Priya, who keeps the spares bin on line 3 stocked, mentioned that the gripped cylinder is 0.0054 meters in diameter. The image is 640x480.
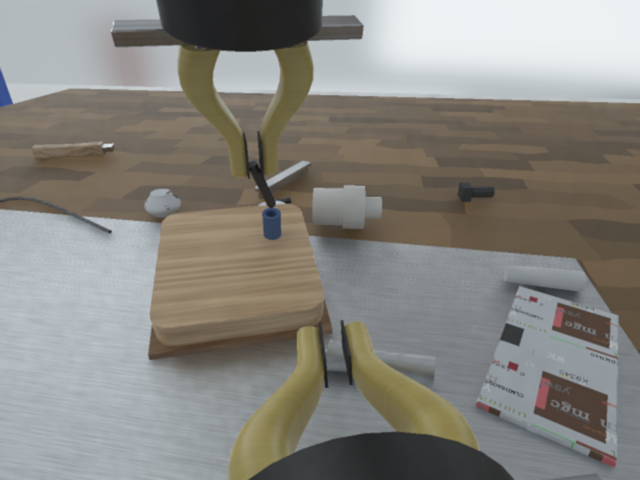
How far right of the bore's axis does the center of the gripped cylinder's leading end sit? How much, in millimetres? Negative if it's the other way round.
0.9
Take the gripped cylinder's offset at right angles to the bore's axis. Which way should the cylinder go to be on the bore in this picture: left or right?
left
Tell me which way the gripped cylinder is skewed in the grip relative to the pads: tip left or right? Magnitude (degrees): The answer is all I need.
Right, 18°
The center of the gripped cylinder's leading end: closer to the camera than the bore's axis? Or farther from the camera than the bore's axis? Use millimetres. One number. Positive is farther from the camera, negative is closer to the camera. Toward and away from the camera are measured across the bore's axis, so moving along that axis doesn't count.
1.4
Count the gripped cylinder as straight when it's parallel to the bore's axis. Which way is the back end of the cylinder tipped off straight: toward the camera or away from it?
The back end is tipped toward the camera.
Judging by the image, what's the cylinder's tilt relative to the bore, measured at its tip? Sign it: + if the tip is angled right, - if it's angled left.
19°
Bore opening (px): (271, 213)
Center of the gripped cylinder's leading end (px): (272, 206)
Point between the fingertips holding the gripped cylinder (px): (254, 171)
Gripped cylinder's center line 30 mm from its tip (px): (251, 164)
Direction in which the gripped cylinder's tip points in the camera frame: [0.26, 0.66, 0.71]
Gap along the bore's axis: 3.6 mm
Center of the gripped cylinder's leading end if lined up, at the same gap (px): (271, 208)
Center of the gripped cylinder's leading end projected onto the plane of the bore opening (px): (273, 211)
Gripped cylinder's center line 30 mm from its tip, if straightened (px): (270, 159)
